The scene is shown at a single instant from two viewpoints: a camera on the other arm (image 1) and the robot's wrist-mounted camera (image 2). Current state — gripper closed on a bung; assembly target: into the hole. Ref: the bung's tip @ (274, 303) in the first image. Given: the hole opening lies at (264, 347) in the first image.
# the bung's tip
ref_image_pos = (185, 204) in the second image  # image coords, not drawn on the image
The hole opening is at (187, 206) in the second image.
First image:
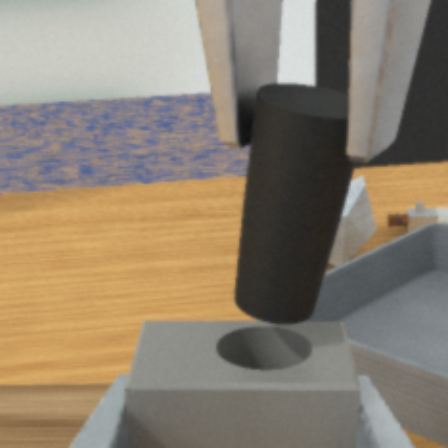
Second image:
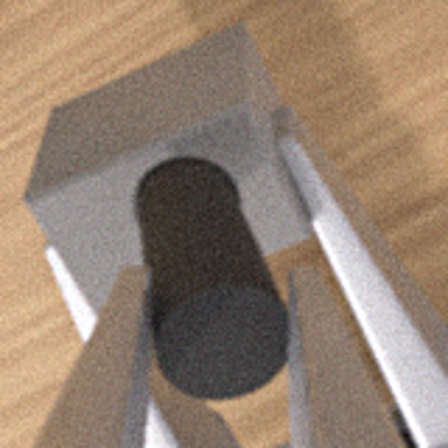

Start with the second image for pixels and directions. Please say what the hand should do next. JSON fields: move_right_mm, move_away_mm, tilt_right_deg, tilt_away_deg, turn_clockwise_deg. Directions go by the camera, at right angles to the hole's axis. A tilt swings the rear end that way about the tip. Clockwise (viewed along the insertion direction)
{"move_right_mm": 0.3, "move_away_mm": 4.8, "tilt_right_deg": -10, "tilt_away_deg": -1, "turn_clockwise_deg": 0}
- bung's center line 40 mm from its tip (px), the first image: (310, 117)
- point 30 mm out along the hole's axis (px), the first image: (267, 211)
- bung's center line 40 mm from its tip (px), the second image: (222, 332)
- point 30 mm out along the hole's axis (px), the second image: (182, 291)
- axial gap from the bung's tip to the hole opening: 8.3 mm
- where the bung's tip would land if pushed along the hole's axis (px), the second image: (187, 183)
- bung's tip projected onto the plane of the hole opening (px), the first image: (273, 338)
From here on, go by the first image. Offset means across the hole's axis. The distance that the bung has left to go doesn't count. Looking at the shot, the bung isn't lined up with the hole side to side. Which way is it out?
Right
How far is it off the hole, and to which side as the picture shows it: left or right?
1.9 mm to the right
